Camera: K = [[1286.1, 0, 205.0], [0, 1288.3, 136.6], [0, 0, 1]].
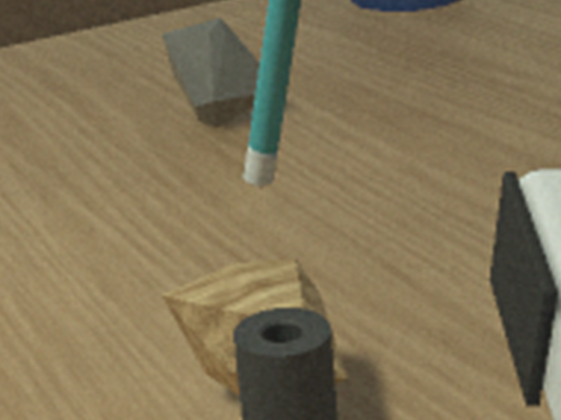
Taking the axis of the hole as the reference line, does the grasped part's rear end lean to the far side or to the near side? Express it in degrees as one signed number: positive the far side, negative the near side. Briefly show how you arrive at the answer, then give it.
If it were straight, the grasped part would be seen about 67° from end-on
It's seen about 62° from end-on
Its rear end leans 67 - 62 = 5° to the near side, so its leading end points to the far side
So: -5
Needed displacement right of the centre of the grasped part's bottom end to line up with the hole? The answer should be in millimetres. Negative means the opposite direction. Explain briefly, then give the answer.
Leading end at (258, 181), hole at (282, 330)
Gap along the axis ≈ 41.4 mm
Pushed straight in, it lands at (271, 332)
Its miss has a component of 10.5 px left
Scale that way ≈ 3.94 px/mm
Offset = 10.5 / 3.94 = 2.7 mm
So: 2.7
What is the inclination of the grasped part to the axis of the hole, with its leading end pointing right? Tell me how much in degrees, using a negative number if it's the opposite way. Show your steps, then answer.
Leading end at (258, 181)
30 mm back along its center line: (275, 68)
If it were straight, that would be at (247, 63)
The difference has a component of 26.7 px right
At about 4.29 px/mm, that's 26.7 / 4.29 = 6.2 mm
Its rear end leans asin(6.2 / 30) = 12° that way, so its leading end points left
So: -12
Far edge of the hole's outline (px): (281, 320)
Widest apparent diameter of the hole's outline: 41 px
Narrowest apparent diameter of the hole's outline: 20 px
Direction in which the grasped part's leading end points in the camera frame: [-0.11, 0.89, 0.44]
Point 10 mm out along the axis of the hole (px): (279, 295)
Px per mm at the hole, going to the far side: 1.9
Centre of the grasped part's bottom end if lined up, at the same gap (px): (269, 180)
